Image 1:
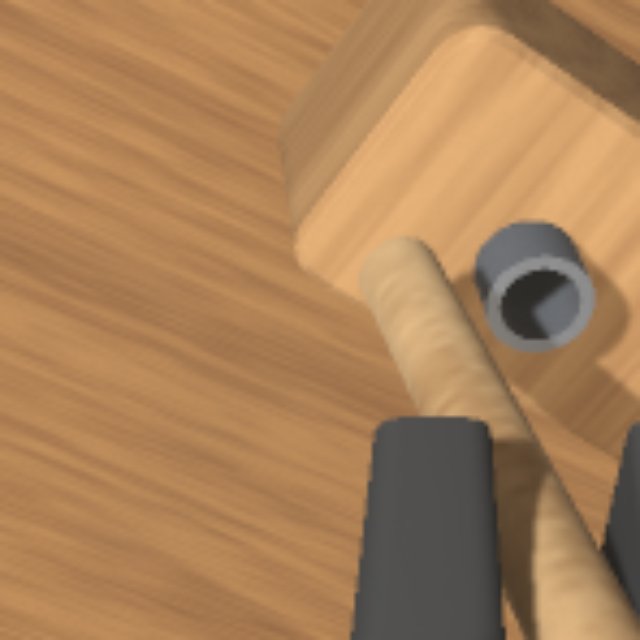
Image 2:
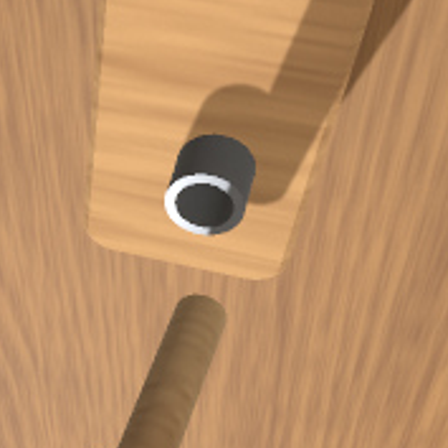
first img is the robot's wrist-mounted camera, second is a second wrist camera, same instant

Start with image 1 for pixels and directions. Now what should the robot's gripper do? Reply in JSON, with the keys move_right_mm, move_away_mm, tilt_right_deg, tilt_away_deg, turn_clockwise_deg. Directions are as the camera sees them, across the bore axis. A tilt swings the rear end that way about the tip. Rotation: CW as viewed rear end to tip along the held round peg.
{"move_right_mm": 12.6, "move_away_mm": 11.7, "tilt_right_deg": -7, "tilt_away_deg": -2, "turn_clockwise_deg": 0}
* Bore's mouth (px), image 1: (540, 305)
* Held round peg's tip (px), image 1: (398, 273)
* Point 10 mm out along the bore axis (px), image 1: (558, 354)
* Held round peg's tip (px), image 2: (200, 314)
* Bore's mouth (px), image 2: (204, 205)
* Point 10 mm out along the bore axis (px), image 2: (189, 257)
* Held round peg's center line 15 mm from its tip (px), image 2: (173, 384)
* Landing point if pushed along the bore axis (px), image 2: (208, 288)
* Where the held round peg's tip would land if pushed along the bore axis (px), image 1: (392, 248)
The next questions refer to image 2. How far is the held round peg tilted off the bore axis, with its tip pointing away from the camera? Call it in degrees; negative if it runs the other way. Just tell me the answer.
5.3
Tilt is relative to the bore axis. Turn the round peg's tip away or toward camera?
toward
